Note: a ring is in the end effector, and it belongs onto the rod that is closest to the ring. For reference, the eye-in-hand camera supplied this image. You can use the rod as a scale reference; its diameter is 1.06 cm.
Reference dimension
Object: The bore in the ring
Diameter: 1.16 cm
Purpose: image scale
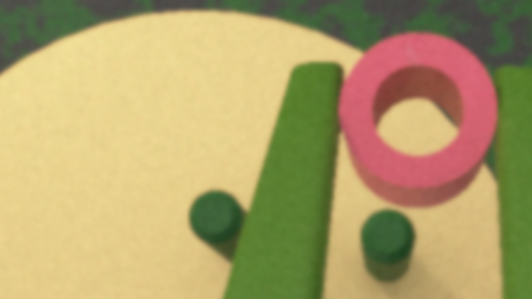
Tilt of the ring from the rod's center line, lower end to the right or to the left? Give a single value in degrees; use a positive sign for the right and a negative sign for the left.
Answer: 1

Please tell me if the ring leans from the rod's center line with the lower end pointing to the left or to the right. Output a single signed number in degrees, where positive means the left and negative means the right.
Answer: -1

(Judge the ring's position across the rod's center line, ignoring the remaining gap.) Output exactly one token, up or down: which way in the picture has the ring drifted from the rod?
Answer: up

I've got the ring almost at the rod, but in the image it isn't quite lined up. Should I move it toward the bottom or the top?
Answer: bottom
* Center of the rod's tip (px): (388, 235)
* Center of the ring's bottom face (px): (417, 139)
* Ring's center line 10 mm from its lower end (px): (417, 125)
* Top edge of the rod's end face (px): (388, 217)
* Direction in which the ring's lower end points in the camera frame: [-0.01, 0.20, 0.98]

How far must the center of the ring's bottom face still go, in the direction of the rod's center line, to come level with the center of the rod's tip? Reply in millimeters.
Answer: Can't tell exactly from nearly end-on: roughly 58 to 83 mm. A side view would settle it.
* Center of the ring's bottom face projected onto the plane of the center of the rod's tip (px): (408, 201)
